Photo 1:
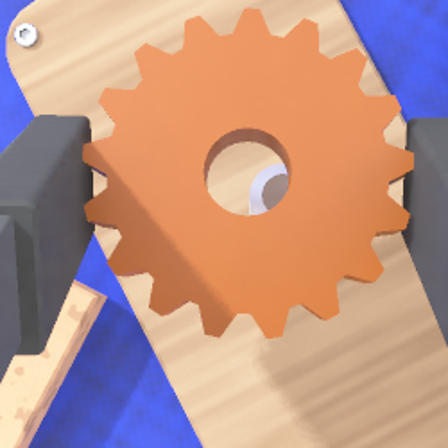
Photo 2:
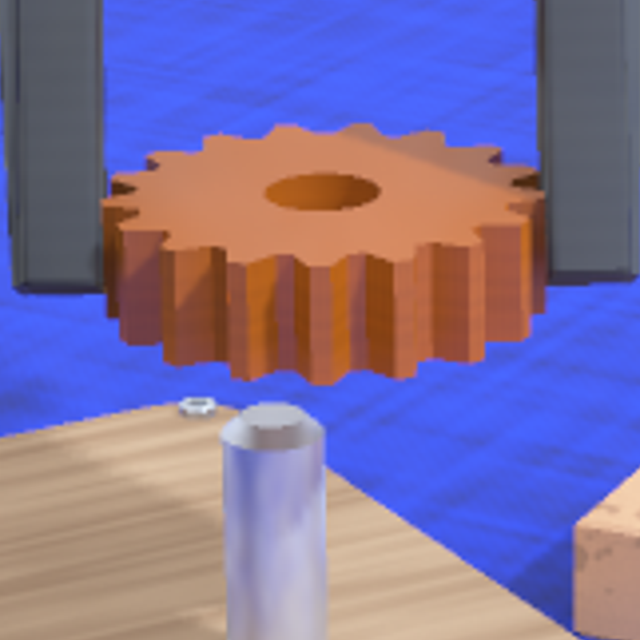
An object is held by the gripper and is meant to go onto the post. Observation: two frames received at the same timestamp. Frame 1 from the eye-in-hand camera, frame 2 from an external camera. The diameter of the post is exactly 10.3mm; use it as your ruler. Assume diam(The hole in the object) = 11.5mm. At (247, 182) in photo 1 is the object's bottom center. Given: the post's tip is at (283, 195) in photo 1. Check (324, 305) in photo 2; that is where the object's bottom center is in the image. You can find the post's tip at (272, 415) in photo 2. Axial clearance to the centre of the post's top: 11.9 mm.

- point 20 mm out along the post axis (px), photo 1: (288, 180)
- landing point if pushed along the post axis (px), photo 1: (247, 190)
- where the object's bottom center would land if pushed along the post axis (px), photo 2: (326, 416)

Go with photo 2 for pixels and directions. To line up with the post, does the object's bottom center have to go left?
yes

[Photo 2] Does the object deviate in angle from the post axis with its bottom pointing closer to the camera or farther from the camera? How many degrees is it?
0.0 deg
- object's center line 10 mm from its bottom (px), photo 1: (247, 173)

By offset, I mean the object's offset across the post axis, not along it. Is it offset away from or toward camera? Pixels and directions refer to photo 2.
Toward

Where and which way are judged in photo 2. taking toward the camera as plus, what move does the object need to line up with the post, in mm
-1 mm
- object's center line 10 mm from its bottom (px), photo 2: (322, 211)
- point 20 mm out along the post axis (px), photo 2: (267, 228)

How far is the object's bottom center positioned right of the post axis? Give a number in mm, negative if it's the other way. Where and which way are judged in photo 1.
-5

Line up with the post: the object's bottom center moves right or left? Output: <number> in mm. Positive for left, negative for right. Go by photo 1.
-5
